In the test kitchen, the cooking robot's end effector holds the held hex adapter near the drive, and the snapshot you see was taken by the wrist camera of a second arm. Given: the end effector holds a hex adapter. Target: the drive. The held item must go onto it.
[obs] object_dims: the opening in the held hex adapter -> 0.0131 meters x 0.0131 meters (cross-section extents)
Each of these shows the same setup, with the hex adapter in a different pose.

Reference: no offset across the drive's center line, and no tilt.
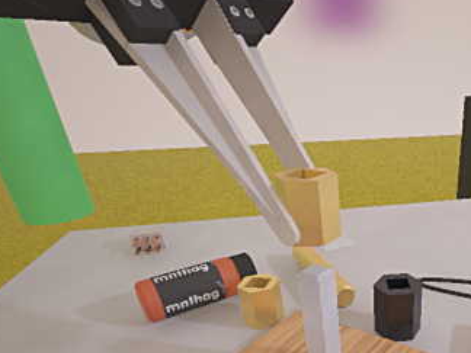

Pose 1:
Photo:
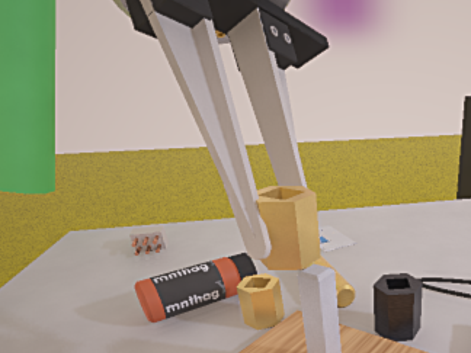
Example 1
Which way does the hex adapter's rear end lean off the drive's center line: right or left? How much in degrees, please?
Right, 1°
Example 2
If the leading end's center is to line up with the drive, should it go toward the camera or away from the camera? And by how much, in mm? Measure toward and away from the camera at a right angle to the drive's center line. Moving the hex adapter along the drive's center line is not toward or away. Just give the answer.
Away, 11 mm
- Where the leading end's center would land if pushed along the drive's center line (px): (293, 283)

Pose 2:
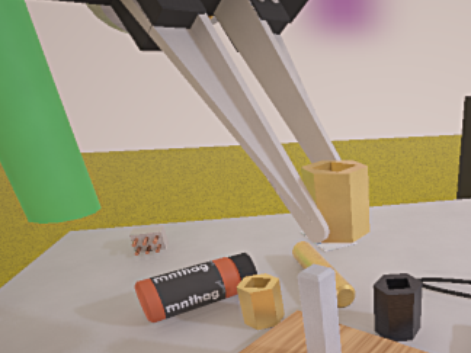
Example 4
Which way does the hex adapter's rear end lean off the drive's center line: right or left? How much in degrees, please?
0°
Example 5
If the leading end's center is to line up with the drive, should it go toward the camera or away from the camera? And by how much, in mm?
Away, 9 mm
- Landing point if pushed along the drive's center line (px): (342, 276)

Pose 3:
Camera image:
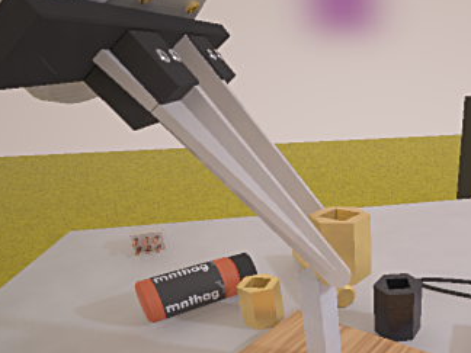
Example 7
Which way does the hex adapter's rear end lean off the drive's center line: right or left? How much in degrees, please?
Right, 1°
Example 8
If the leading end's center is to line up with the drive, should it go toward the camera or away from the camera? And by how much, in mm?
Away, 8 mm
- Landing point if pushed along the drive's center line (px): (342, 275)

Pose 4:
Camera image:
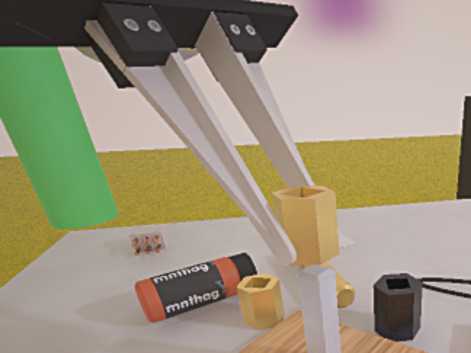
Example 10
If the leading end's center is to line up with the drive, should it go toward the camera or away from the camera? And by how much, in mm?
Away, 5 mm
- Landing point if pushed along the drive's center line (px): (312, 275)

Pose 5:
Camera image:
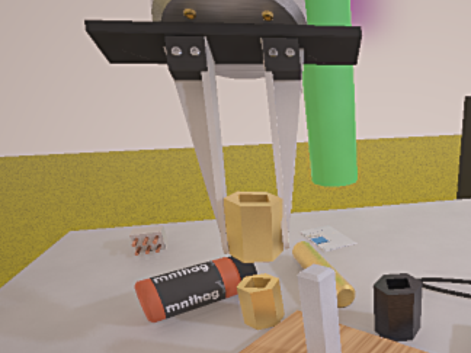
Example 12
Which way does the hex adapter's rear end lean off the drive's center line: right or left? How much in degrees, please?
Right, 7°
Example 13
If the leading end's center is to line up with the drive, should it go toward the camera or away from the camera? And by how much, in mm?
Toward, 23 mm
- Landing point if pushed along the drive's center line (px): (256, 256)

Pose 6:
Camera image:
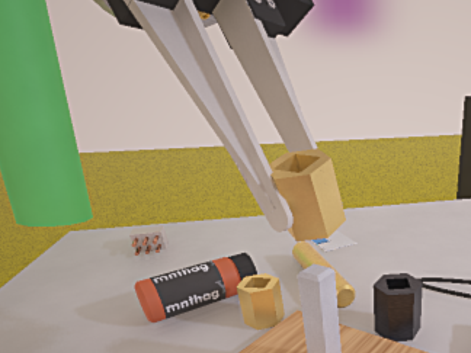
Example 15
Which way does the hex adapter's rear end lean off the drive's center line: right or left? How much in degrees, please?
Left, 10°
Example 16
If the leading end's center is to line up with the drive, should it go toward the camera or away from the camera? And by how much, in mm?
Away, 6 mm
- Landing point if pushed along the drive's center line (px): (321, 275)

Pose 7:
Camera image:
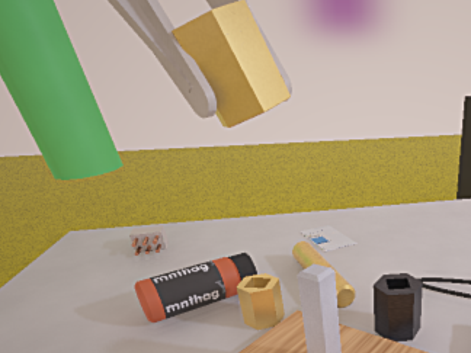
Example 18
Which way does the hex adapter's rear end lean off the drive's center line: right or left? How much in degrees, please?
Left, 21°
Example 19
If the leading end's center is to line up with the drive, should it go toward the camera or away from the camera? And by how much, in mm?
Away, 19 mm
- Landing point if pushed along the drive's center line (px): (284, 293)
